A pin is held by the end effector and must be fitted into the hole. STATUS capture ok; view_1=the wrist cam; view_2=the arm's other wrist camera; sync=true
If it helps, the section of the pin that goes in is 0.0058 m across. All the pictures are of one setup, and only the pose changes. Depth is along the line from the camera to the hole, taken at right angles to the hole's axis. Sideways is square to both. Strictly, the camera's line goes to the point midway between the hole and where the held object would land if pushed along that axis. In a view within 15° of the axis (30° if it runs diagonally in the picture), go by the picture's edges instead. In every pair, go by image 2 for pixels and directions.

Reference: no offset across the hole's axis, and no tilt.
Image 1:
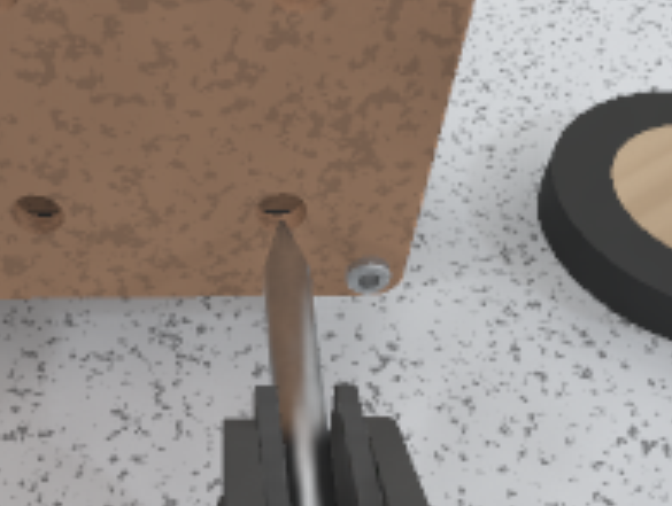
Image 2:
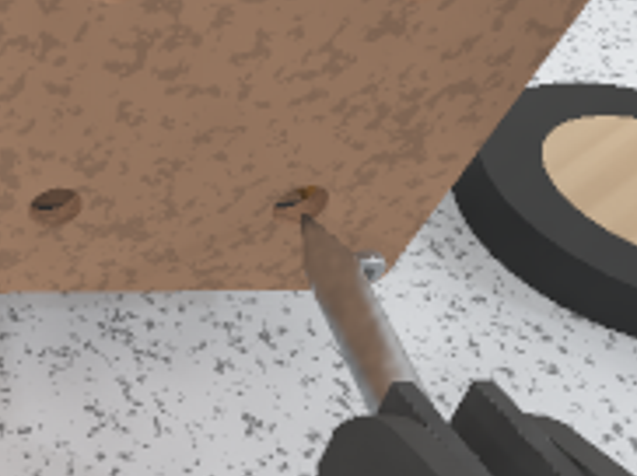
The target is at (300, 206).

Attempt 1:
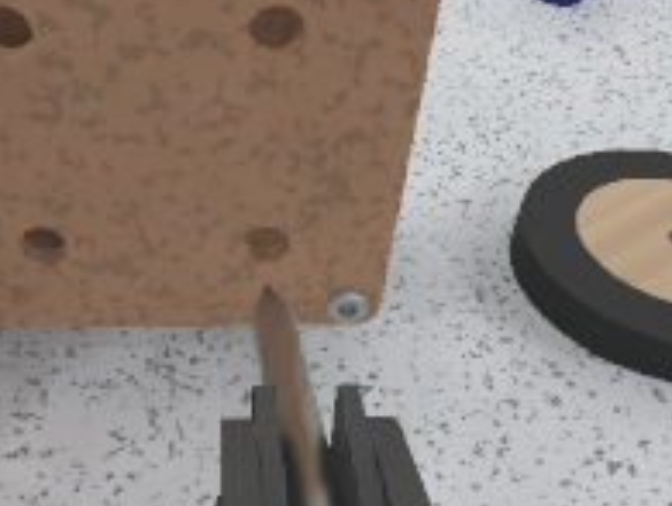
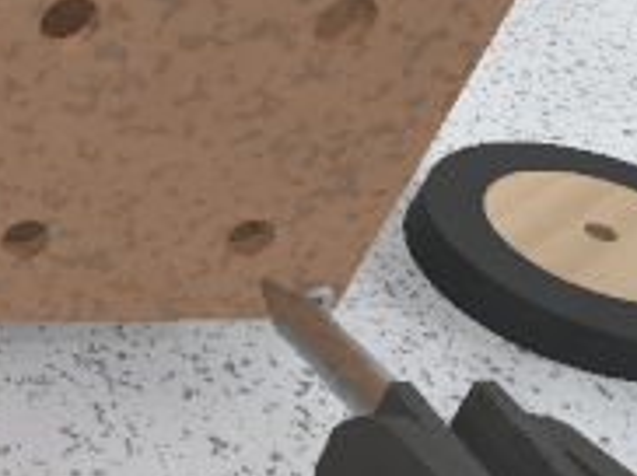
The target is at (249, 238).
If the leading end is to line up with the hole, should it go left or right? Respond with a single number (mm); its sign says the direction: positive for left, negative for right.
-1
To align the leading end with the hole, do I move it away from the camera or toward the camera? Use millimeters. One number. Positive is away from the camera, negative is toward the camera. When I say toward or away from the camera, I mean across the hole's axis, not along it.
-1

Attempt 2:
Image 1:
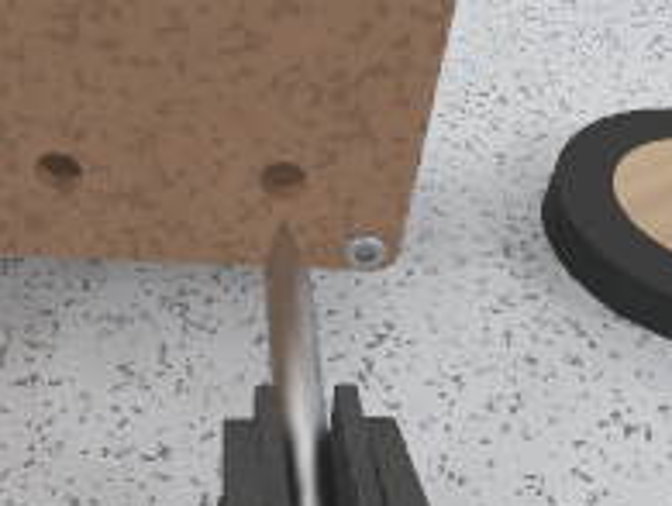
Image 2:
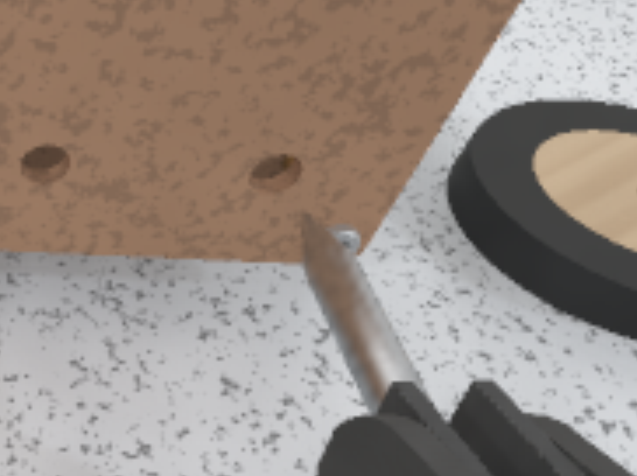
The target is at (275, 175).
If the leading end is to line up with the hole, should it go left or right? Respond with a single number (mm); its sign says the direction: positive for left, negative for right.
1
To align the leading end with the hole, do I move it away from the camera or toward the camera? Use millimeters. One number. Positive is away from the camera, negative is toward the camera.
2

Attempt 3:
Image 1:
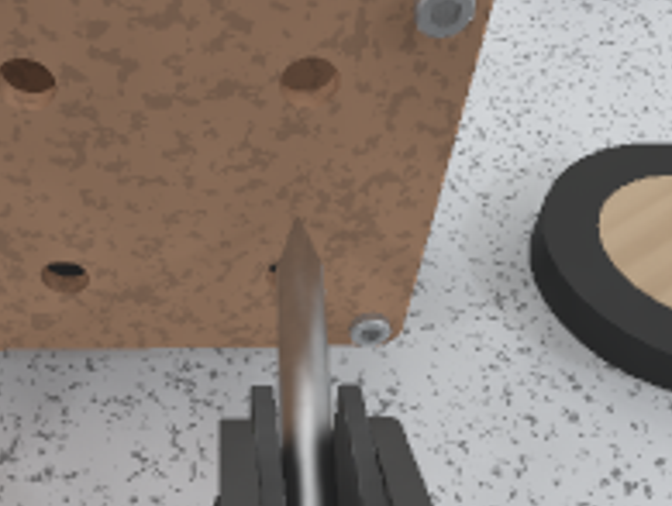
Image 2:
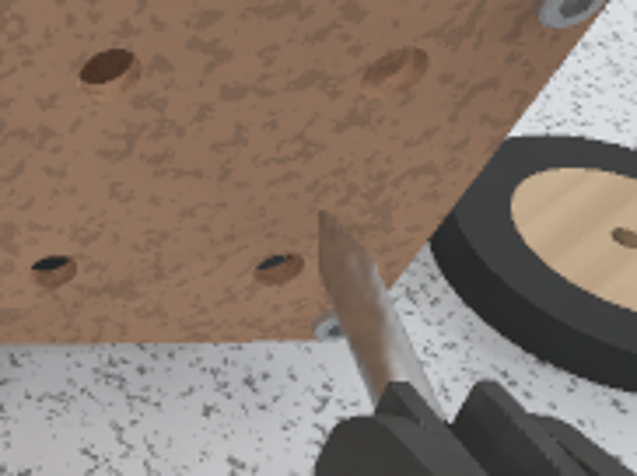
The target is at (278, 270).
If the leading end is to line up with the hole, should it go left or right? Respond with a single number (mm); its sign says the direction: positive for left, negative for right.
8
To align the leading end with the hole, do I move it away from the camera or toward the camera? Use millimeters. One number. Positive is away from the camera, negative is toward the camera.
10

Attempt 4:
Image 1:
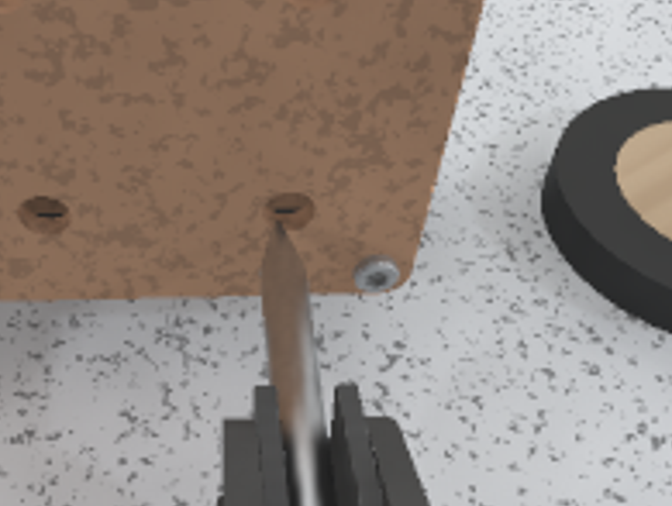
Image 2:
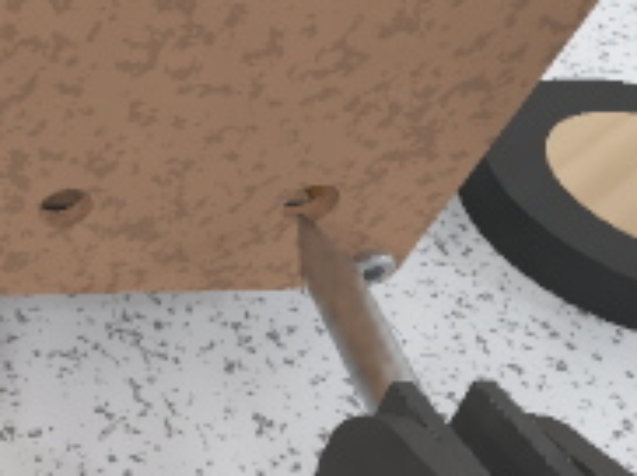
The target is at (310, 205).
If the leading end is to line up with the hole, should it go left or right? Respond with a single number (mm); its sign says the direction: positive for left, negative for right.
-2

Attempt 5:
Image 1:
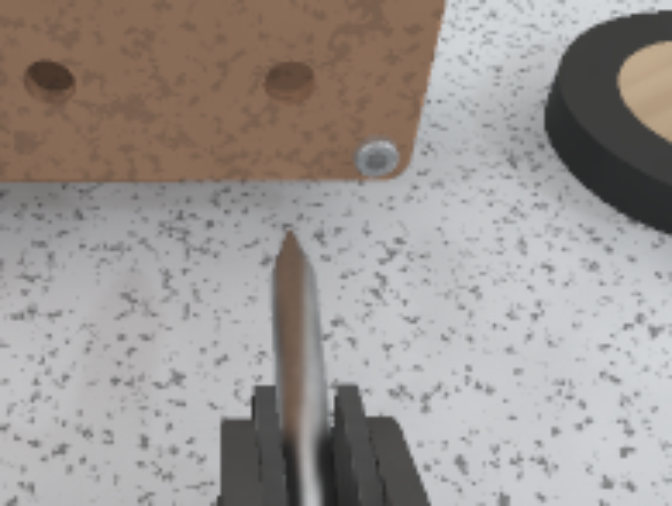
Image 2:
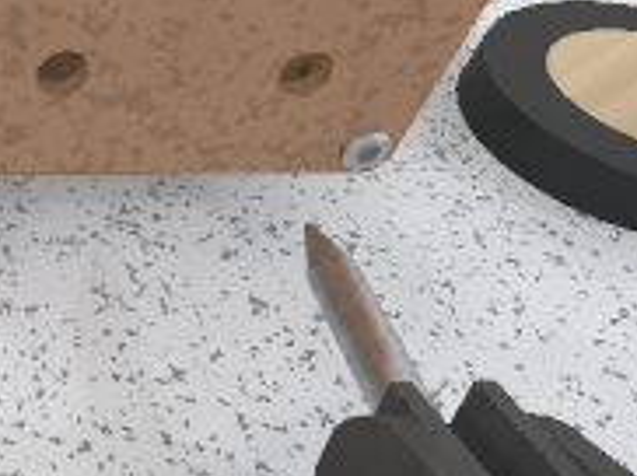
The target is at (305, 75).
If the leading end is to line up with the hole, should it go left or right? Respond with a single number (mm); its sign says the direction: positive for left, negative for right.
-8
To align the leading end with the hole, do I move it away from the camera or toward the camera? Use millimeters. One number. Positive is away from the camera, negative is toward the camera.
-9
